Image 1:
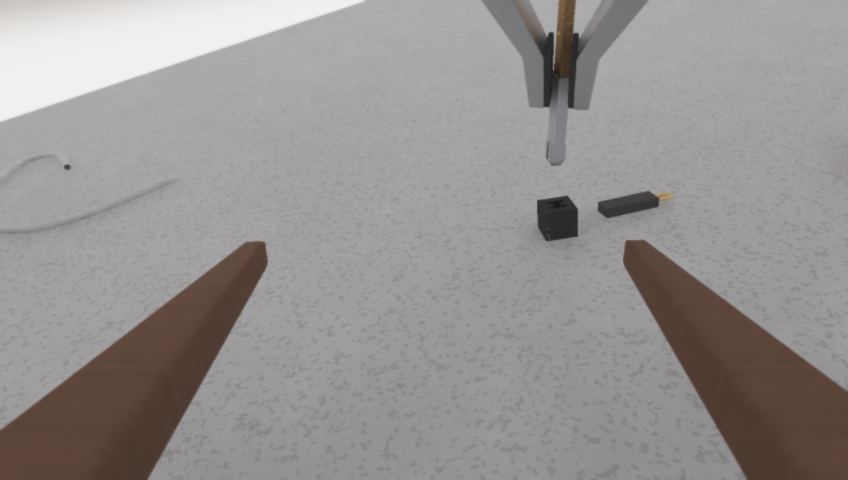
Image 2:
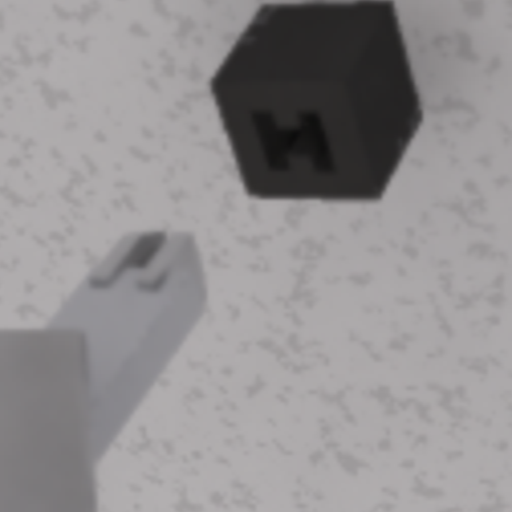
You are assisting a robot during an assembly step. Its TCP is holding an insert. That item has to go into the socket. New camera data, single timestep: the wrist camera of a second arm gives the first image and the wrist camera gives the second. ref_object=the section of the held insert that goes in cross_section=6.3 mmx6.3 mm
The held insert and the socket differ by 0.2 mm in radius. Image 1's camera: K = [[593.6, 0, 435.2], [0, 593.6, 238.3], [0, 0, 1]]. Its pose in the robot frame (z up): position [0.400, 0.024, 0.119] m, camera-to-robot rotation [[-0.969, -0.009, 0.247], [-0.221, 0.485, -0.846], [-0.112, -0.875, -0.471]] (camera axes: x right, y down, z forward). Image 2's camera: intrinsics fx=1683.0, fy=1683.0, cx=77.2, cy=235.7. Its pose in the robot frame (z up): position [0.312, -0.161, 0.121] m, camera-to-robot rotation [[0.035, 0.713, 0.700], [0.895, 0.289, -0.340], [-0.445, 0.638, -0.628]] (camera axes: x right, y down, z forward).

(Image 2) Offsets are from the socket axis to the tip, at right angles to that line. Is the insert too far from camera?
Yes
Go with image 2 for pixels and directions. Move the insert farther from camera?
No
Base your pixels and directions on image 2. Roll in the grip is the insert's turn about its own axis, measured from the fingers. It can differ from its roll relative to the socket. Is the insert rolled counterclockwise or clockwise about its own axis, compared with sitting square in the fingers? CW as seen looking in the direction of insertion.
Counterclockwise
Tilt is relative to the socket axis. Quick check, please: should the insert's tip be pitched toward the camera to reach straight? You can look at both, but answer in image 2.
Yes
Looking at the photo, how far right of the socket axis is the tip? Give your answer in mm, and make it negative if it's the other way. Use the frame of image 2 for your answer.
-3.6
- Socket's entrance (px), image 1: (556, 204)
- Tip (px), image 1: (554, 164)
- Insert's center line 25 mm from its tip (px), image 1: (559, 101)
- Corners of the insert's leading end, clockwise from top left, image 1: (548, 162), (557, 162), (560, 165), (551, 166)
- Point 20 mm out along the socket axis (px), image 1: (556, 157)
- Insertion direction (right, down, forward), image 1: [0.11, 0.87, 0.47]
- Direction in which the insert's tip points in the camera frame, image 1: [0.02, 0.88, 0.47]
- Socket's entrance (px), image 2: (293, 142)
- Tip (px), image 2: (178, 248)
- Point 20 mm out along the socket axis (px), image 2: (204, 289)
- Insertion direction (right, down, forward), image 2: [0.44, -0.64, 0.63]
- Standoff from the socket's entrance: 15.7 mm
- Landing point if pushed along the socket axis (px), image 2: (249, 137)
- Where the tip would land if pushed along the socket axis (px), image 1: (555, 199)
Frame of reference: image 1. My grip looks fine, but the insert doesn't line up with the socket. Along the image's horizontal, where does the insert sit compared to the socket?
To the left of it.
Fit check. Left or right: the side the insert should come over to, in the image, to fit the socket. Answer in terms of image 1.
Right
